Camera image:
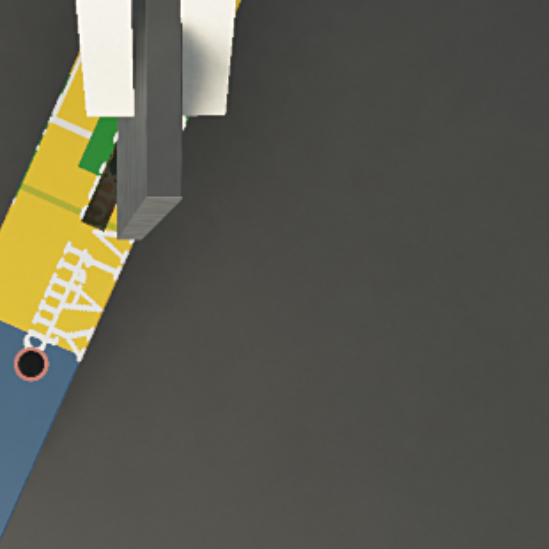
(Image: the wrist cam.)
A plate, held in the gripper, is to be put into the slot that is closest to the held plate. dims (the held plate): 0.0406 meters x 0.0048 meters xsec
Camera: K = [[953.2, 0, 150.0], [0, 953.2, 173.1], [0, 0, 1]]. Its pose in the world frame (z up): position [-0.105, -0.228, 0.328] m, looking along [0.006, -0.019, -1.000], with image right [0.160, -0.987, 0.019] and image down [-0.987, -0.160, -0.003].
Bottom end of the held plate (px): (129,138)
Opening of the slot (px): (129,142)
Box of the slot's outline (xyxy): [80, 53, 179, 232]
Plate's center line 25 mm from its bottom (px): (139,111)
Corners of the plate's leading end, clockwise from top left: (117,40), (141,40), (141,239), (116,239)
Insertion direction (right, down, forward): [-0.02, 0.00, 1.00]
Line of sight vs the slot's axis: 2 deg
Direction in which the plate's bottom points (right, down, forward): [-0.09, 0.15, 0.98]
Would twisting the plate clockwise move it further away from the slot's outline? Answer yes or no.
No
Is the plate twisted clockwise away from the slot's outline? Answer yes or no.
No
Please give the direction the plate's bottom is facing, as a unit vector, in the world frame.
[-0.16, 0.05, -0.99]
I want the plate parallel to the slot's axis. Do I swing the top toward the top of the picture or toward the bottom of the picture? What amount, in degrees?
8 deg down
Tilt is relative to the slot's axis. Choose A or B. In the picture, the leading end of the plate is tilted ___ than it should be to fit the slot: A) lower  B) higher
A
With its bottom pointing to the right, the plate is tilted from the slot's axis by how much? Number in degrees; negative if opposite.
-4
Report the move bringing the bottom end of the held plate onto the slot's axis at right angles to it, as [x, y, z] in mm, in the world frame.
[0.0, 0.0, 0.0]
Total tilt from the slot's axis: 9 deg
